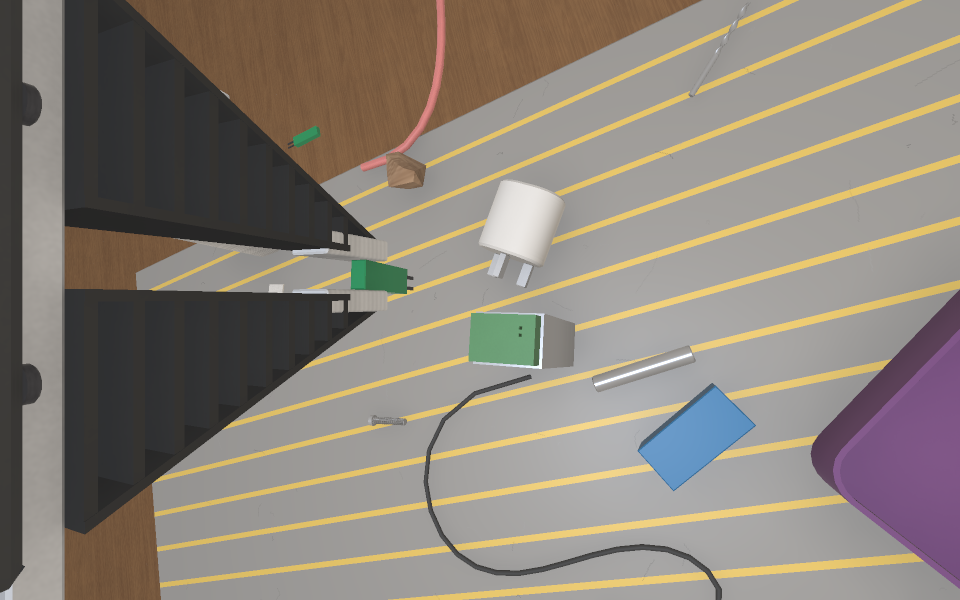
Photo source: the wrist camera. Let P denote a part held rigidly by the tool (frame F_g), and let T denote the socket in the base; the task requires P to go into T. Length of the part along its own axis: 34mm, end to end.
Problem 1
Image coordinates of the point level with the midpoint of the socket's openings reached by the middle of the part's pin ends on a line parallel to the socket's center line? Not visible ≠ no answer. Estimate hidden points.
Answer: [497, 307]
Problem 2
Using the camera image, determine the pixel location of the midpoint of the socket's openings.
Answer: [520, 331]
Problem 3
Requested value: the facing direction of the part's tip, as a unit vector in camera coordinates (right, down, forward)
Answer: [0.29, 0.04, 0.96]
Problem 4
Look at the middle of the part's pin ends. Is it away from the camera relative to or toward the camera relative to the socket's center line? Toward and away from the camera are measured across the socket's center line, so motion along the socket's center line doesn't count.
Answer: away
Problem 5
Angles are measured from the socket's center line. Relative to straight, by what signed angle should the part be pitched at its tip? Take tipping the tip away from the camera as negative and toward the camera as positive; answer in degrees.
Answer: +7°
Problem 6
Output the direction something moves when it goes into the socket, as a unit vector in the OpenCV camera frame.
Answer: [0.39, 0.11, 0.91]
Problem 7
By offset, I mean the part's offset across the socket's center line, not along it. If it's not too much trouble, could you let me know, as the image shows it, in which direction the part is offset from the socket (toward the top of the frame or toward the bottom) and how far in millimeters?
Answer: Toward the top of the frame, 9.2 mm
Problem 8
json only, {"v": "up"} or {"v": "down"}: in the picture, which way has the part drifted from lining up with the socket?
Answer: {"v": "up"}
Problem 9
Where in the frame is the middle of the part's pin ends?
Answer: [412, 283]
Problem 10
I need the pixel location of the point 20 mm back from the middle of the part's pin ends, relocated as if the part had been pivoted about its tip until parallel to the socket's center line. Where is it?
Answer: [377, 274]
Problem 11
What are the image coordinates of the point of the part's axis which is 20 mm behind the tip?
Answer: [383, 278]
